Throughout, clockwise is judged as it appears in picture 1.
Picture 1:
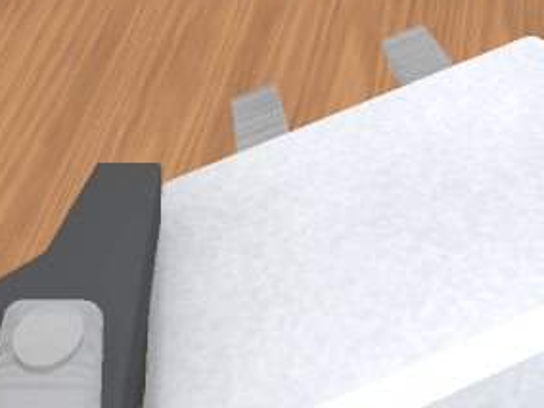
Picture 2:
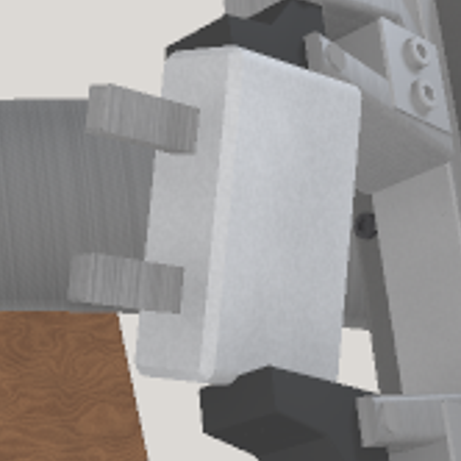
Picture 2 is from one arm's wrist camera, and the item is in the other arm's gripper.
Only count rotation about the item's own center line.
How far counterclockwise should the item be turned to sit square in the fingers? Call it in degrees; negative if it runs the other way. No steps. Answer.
-19.5
